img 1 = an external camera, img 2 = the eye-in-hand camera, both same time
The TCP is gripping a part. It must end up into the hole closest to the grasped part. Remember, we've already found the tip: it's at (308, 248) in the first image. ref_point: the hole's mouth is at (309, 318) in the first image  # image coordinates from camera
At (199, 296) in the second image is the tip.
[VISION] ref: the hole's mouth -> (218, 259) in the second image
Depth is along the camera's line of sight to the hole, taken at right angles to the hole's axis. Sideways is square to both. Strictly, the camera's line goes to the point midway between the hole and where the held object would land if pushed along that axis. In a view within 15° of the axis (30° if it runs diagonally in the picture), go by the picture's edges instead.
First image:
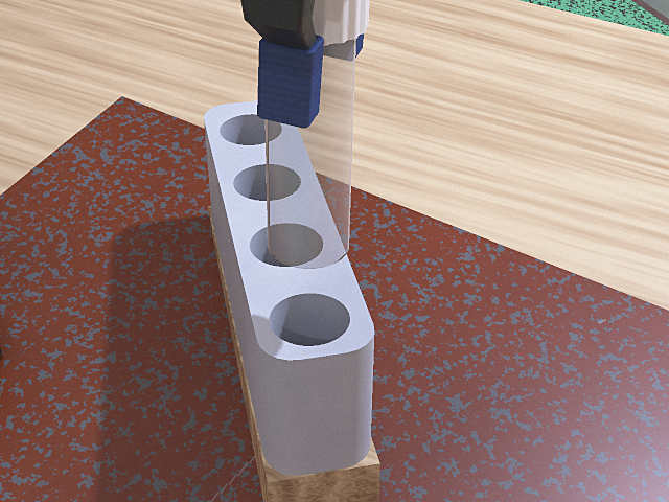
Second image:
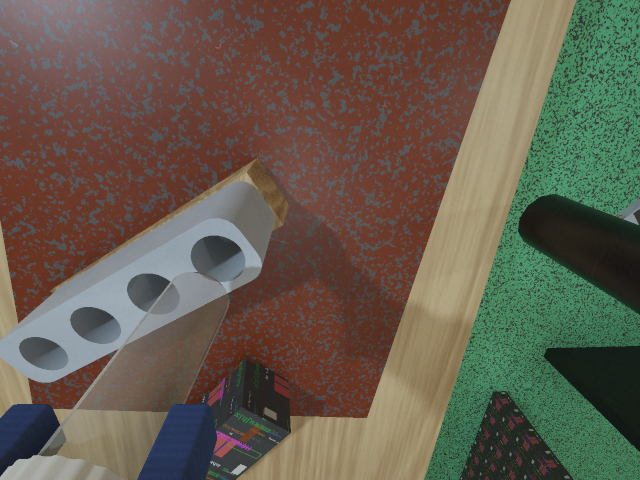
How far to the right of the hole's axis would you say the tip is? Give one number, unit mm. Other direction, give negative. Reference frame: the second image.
0.0
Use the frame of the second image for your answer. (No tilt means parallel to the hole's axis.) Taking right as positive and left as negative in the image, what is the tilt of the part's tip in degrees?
2.8°
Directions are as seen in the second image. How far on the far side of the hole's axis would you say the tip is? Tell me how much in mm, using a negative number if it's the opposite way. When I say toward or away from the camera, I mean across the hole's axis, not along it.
0.0
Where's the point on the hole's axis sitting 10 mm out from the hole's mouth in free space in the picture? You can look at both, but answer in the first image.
(309, 294)
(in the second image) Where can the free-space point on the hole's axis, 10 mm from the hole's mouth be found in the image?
(212, 271)
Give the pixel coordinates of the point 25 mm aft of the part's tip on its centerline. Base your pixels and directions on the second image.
(172, 341)
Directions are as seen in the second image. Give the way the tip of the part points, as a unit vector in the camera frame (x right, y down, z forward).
[0.06, -0.47, 0.88]
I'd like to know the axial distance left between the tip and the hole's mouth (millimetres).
28.2
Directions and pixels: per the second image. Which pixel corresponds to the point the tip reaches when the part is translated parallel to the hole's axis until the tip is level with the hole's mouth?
(218, 259)
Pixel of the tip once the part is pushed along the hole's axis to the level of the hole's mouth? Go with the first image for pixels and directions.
(309, 318)
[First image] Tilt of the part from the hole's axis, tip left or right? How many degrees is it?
1.1 degrees left
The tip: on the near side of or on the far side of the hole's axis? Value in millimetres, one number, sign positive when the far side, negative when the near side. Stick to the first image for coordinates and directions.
0.0
